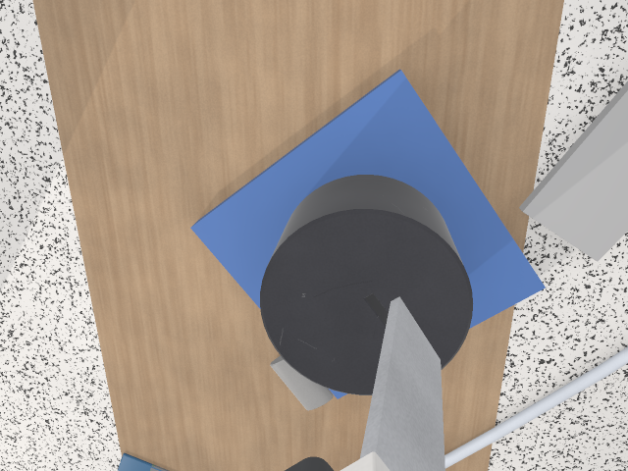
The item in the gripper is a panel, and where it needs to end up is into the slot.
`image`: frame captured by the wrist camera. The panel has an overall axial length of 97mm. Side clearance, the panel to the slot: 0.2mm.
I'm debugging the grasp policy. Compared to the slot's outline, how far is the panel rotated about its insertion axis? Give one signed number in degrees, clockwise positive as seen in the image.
2.2°
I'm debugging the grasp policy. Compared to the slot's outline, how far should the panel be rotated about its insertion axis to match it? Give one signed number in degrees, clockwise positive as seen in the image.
-2.2°
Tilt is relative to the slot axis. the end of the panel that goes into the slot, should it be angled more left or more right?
left
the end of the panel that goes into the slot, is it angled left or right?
right
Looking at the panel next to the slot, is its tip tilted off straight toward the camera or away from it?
Its tip is tilted off away from the camera.
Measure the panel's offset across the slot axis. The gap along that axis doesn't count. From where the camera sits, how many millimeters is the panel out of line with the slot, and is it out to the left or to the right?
10 mm, to the right
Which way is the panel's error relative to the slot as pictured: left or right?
Right
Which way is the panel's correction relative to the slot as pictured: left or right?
Left
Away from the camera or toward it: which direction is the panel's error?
Toward the camera.
